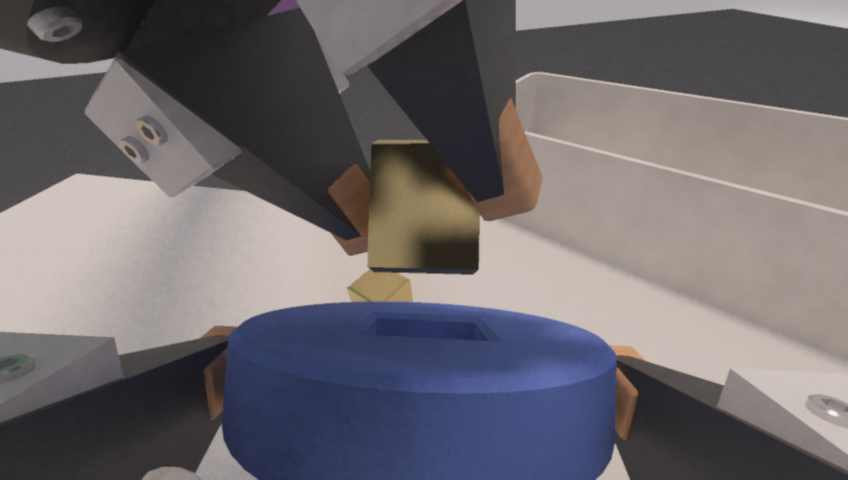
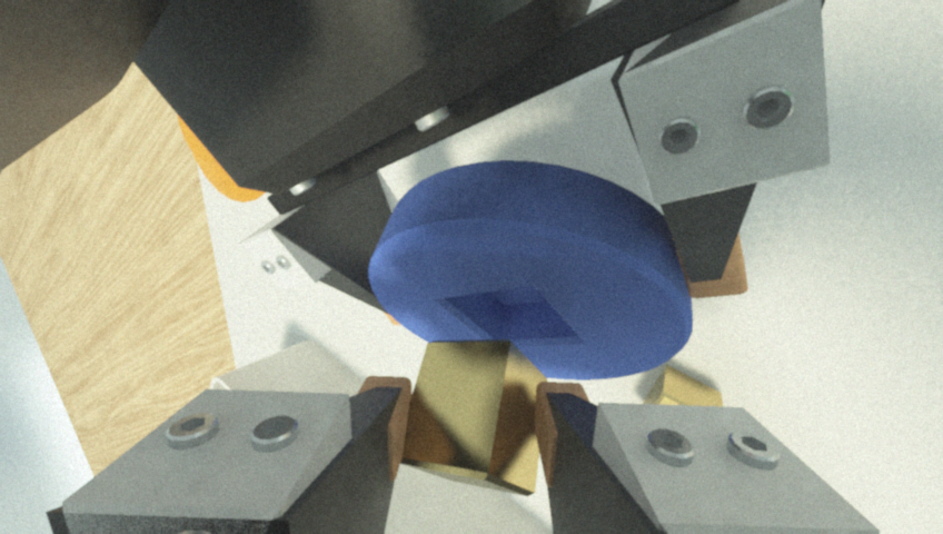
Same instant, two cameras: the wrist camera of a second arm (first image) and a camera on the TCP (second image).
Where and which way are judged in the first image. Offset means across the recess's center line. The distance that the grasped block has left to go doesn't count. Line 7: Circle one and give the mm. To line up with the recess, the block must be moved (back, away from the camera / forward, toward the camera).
Back, away from the camera, 5 mm

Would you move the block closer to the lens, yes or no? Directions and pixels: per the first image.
No

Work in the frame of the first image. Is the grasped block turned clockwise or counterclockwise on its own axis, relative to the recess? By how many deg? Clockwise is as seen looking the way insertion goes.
clockwise, 6°

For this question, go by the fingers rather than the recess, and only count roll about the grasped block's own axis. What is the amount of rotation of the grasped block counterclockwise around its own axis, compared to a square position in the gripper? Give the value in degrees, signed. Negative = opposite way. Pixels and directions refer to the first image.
30
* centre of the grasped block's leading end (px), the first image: (427, 272)
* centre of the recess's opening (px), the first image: (426, 323)
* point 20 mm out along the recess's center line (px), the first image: (430, 234)
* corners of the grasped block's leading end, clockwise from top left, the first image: (373, 272), (393, 270), (470, 272), (473, 275)
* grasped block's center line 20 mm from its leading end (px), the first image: (430, 177)
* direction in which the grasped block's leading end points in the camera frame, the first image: [-0.03, 1.00, -0.05]
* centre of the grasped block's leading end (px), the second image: (489, 357)
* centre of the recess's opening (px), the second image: (510, 322)
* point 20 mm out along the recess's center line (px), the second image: (493, 402)
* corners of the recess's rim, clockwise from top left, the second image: (440, 301), (531, 289), (578, 342), (495, 345)
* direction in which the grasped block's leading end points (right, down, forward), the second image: [0.21, -0.83, 0.52]
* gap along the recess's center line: 12 mm
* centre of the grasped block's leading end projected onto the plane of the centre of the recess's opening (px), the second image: (499, 311)
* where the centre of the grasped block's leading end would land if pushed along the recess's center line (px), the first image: (424, 328)
